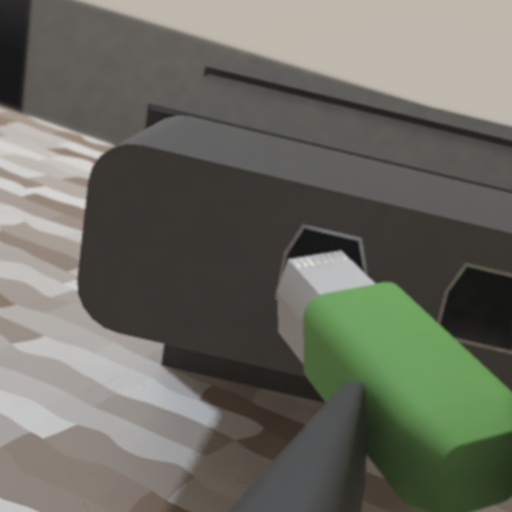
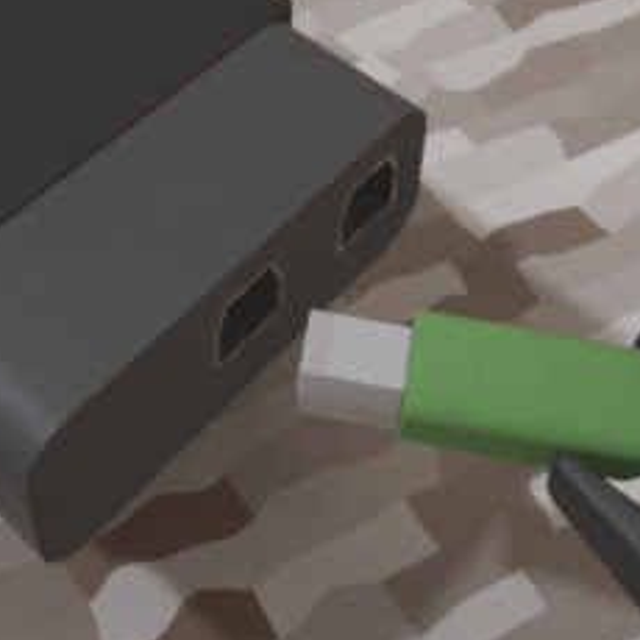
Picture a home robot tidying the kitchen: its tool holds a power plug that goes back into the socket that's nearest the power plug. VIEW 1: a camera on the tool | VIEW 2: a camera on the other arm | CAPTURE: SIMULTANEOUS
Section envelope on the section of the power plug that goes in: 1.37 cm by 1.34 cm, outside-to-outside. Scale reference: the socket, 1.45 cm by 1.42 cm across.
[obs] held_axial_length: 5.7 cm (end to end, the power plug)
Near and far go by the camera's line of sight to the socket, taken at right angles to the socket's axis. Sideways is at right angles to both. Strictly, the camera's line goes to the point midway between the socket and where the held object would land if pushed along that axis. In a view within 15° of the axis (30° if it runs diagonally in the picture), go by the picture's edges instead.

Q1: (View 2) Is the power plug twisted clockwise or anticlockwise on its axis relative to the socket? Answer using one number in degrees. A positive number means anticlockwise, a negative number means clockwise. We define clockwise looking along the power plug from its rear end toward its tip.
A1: 12
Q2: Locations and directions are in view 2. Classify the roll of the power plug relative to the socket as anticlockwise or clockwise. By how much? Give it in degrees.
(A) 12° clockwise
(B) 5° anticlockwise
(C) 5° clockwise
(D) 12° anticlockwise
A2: D
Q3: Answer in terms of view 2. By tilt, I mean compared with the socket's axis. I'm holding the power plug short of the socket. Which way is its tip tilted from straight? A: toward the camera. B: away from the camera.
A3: A
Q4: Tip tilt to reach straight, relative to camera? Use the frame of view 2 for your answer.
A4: 16° away from the camera.
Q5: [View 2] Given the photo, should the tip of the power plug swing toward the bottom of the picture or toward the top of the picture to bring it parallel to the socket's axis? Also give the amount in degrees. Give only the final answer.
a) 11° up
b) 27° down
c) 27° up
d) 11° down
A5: c
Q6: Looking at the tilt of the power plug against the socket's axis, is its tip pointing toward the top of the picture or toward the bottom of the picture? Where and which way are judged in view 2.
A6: down
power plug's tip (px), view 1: (314, 290)
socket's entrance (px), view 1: (324, 270)
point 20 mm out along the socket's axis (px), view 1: (307, 307)
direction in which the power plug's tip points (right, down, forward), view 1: [-0.46, -0.44, 0.77]
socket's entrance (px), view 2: (249, 311)
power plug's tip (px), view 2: (304, 354)
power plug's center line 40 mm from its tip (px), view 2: (561, 402)
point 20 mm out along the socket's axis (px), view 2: (344, 387)
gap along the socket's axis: 11.9 mm
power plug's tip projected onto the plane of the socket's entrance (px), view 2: (249, 310)
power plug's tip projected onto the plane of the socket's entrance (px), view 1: (324, 269)
